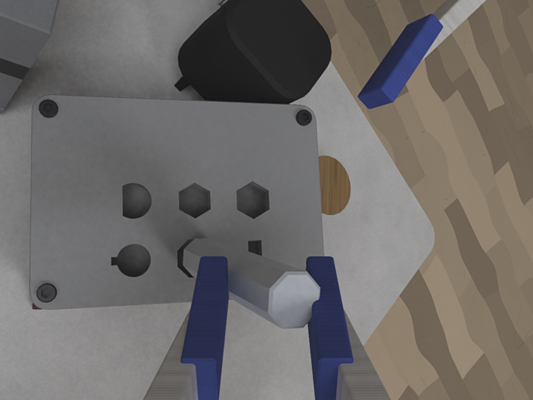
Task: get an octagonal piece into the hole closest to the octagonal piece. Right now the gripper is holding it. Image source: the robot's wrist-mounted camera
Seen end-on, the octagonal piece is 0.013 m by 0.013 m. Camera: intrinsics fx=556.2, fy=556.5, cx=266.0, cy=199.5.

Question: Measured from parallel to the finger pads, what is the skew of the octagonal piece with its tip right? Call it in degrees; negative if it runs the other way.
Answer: -24
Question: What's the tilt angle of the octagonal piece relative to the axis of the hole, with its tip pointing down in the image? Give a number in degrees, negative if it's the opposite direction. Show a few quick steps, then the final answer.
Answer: Tip at (201, 257)
50 mm back along its center line: (260, 284)
If it were straight, that would be at (230, 248)
The difference has a component of 35.4 px down in the image
At about 3.92 px/mm, that's 35.4 / 3.92 = 9.0 mm
Its tail end leans asin(9.0 / 50) = 10° that way, so its tip points up in the image
So: -10
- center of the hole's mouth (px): (196, 258)
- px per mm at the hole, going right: 2.8
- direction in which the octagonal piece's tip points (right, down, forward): [-0.41, -0.05, 0.91]
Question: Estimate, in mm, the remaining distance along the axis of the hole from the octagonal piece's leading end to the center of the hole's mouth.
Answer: Unclear from nearly end-on: probably 0 to 18 mm. A side view would settle it.
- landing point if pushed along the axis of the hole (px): (198, 257)
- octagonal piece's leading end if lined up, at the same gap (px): (198, 257)
